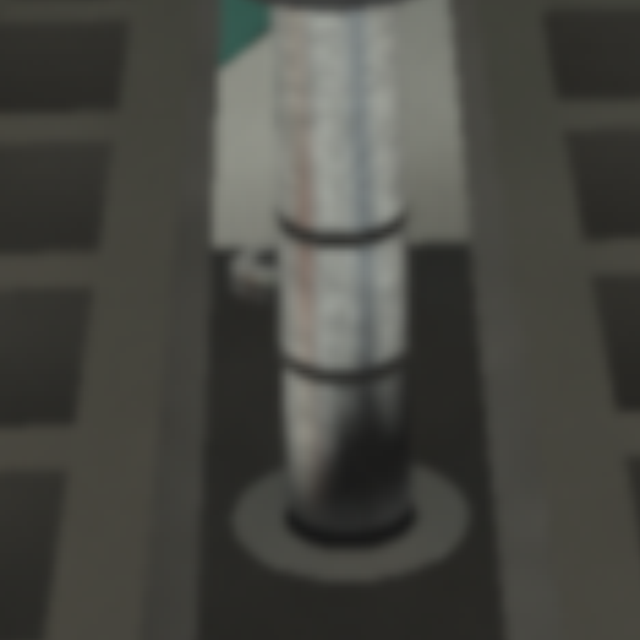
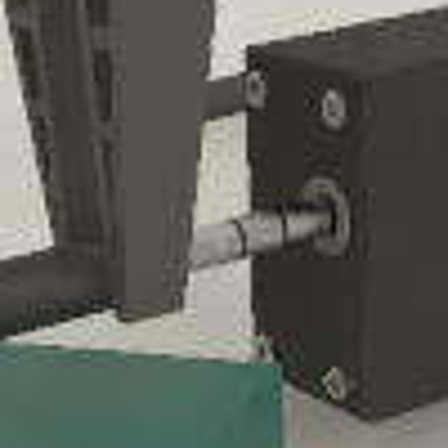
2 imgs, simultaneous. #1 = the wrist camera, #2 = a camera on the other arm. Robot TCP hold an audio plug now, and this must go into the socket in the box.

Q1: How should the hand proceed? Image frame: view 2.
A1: It's lined up and straight, so push it straight in.
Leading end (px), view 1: (350, 514)
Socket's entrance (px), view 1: (350, 516)
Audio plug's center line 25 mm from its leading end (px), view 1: (337, 63)
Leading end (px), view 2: (324, 216)
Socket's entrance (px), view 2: (325, 215)
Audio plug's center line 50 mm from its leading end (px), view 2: (35, 290)
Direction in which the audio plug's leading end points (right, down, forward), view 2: [0.87, -0.25, 0.42]
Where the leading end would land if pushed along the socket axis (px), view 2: (325, 215)
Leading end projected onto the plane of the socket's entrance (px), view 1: (350, 516)
